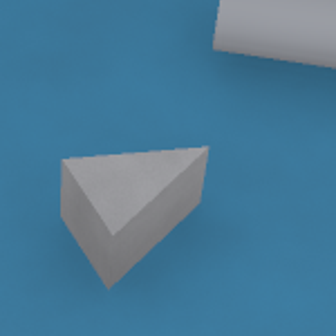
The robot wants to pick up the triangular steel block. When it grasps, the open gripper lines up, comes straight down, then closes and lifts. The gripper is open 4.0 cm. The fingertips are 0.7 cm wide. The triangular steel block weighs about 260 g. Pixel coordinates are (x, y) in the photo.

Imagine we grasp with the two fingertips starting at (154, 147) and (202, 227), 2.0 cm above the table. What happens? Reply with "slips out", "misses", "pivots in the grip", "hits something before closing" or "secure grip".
secure grip
